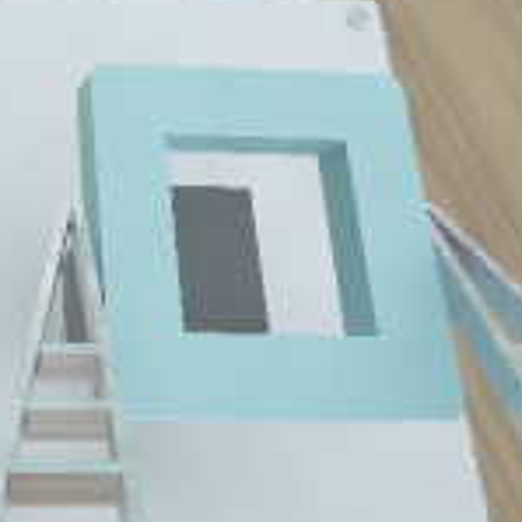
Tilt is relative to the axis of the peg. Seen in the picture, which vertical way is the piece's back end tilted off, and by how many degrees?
Down, 4°
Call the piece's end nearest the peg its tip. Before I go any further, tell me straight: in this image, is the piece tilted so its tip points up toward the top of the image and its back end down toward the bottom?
Yes
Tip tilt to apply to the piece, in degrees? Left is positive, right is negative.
-3°
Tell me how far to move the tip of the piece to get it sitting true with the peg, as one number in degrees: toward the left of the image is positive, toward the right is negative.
-3°
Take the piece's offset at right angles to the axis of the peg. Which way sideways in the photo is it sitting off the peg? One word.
right
